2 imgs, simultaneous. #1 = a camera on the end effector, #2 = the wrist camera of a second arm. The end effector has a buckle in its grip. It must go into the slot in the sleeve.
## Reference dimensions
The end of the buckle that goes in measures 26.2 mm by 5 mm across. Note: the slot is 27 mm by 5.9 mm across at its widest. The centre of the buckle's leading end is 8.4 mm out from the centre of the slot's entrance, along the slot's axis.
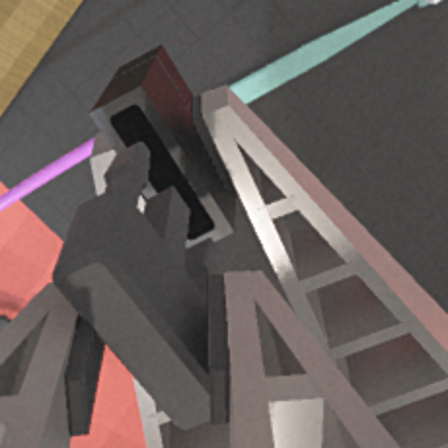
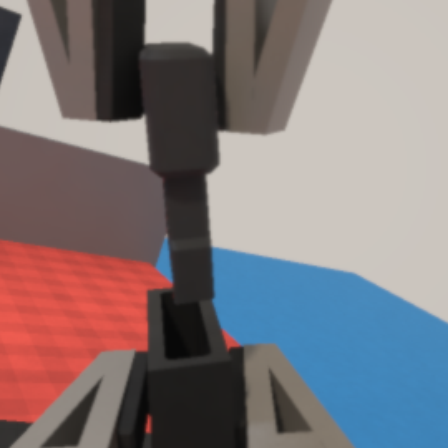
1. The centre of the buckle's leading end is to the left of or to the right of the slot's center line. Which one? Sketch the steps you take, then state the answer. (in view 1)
Leading end at (168, 203), slot at (163, 174)
Gap along the axis ≈ 8.4 mm
Pushed straight in, it lands at (174, 179)
Its miss has a component of 11.3 px to the right
Scale that way ≈ 5.85 px/mm
Offset = 11.3 / 5.85 = 1.9 mm
=> right

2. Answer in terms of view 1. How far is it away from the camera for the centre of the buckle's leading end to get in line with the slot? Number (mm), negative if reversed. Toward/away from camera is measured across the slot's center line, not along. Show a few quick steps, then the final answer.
View 1: leading end at (168, 203), slot at (163, 174)
View 2: leading end at (188, 265), slot at (182, 319)
Let g be the gap along the axis, d the offset away from view 1's camera, and s the offset to the right in view 1
s ≈ 1.9 mm
In view 1 it looks 4.2 mm out along the axis: 0.45 g + 0.89 d - 0.02 s = 4.2
In view 2 it looks 7.3 mm out along the axis: 0.94 g - 0.26 d - 0.24 s = 7.3
Solving: g = 8.4 mm, d = 0.5 mm
=> -0.5

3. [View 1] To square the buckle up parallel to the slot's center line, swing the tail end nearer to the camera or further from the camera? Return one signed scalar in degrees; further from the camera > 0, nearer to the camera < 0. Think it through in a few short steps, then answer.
If it were straight, the buckle would be seen about 29° from end-on
It's seen about 35° from end-on
Its tail end leans 35 - 29 = 6° further from the camera, so its leading end points nearer to the camera
=> -6

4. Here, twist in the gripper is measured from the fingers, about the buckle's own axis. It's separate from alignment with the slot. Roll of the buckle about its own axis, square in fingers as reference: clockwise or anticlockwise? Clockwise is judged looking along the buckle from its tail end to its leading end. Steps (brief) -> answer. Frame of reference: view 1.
Across its leading end, its midline runs from (154, 209) to (181, 196)
Square in the fingers, that would run from (152, 203) to (183, 202)
So it's rolled about 30° anticlockwise
=> anticlockwise

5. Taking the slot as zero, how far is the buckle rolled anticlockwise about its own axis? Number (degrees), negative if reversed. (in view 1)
0
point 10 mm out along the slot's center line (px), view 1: (155, 202)
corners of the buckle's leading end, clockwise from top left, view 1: (114, 154), (142, 140), (218, 247), (192, 260)
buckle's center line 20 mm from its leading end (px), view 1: (154, 289)
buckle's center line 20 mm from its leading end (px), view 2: (177, 127)
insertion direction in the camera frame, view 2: [0.02, 0.99, 0.12]
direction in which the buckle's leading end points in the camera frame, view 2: [0.03, 0.97, 0.24]
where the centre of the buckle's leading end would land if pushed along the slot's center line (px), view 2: (190, 322)

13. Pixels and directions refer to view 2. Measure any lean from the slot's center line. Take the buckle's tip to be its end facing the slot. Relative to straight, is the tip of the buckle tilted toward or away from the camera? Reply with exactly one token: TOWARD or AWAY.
AWAY

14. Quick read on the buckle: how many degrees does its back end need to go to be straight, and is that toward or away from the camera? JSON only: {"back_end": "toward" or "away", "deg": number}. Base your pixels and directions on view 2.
{"back_end": "away", "deg": 7}

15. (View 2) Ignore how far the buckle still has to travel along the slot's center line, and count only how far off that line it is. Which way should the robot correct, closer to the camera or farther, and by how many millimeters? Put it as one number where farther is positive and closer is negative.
+1.6 mm

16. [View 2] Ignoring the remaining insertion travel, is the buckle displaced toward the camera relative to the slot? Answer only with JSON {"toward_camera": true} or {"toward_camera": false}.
{"toward_camera": true}
